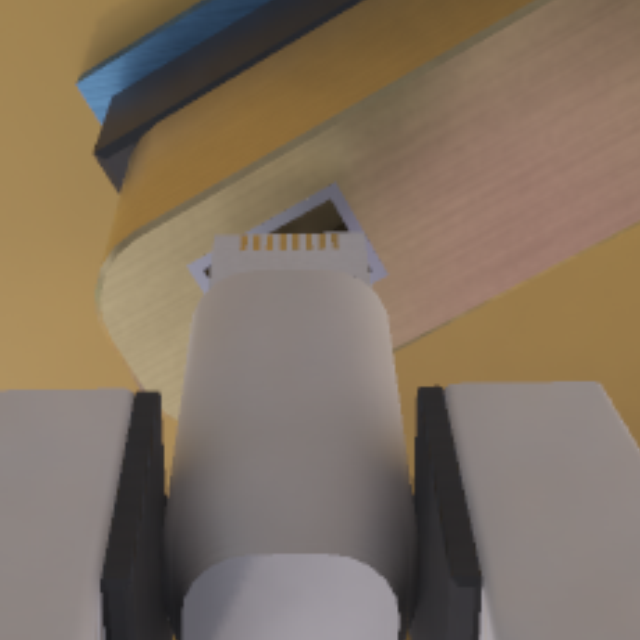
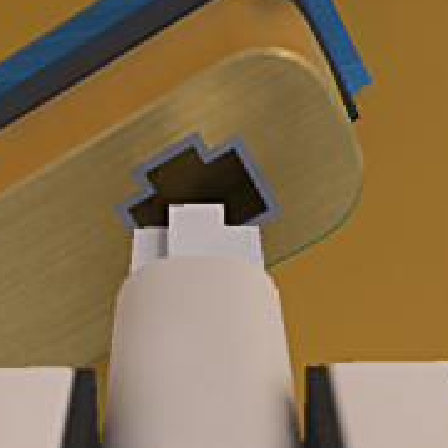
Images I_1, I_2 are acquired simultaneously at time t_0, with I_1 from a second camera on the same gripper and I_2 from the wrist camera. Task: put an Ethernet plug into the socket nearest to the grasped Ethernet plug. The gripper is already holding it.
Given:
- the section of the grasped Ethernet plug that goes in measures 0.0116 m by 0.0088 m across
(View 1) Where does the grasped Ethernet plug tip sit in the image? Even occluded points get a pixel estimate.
(289, 273)
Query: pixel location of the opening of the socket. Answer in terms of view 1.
(287, 270)
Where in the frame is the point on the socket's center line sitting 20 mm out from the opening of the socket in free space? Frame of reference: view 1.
(288, 368)
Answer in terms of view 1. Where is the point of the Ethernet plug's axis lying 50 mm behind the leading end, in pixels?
(290, 616)
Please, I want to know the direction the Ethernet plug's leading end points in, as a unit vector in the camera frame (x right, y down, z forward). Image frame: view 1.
[0.04, -0.51, 0.86]
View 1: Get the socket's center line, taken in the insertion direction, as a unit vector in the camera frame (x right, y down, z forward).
[0.03, -0.51, 0.86]
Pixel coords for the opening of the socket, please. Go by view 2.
(198, 209)
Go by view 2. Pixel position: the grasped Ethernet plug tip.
(196, 259)
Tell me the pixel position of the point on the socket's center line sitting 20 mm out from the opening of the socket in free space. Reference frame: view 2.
(198, 282)
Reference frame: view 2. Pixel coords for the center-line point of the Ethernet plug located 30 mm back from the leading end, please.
(199, 399)
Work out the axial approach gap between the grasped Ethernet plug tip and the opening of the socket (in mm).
7 mm
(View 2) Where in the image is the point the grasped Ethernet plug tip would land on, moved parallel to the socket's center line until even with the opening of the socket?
(196, 233)
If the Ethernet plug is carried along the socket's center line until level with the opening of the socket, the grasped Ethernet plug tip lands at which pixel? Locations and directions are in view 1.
(289, 240)
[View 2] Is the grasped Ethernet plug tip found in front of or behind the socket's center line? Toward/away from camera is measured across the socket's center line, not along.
Behind
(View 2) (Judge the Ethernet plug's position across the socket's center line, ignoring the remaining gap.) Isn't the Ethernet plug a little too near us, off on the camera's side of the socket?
No
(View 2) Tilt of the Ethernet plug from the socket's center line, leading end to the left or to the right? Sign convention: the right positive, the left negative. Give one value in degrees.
-0.3
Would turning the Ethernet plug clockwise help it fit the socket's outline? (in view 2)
No.
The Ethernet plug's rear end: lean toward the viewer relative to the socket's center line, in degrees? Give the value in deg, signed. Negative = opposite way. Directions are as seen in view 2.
-0.2
